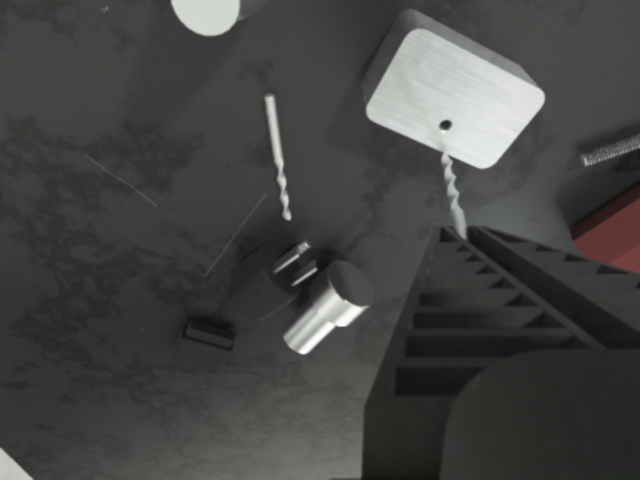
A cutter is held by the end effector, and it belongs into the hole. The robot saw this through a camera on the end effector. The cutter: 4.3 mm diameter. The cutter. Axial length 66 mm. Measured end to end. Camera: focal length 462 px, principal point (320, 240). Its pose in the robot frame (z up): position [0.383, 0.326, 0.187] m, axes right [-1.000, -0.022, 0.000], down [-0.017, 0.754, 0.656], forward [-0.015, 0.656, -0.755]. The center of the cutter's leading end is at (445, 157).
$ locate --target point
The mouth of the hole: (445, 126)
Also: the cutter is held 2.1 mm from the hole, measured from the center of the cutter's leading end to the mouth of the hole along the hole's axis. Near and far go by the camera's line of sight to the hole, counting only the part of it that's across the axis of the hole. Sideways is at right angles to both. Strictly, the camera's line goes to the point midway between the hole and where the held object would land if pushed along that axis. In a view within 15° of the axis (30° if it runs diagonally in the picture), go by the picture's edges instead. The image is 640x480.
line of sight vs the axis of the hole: 30.7 degrees
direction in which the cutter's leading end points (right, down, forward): [0.10, -0.66, 0.75]
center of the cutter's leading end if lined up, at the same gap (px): (446, 128)
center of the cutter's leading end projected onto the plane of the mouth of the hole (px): (444, 154)

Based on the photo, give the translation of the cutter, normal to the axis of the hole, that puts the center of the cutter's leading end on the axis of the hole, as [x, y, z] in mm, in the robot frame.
[2.1, -12.4, 0.0]

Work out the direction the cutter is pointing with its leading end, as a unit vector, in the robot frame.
[-0.10, -0.01, -0.99]

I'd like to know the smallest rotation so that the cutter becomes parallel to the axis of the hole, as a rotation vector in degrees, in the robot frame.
[1, -6, 0]

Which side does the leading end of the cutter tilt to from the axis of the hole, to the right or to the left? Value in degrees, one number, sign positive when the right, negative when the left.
5.3

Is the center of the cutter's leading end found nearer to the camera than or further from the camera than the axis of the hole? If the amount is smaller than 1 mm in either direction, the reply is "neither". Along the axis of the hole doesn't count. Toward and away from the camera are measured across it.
further

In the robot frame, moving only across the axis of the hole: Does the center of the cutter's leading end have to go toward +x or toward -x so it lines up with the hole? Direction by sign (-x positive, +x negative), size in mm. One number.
-2.1

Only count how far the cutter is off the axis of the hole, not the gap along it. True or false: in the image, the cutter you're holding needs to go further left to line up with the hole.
False

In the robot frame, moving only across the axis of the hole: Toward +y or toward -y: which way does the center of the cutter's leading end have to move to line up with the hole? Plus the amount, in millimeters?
12.4 mm -y
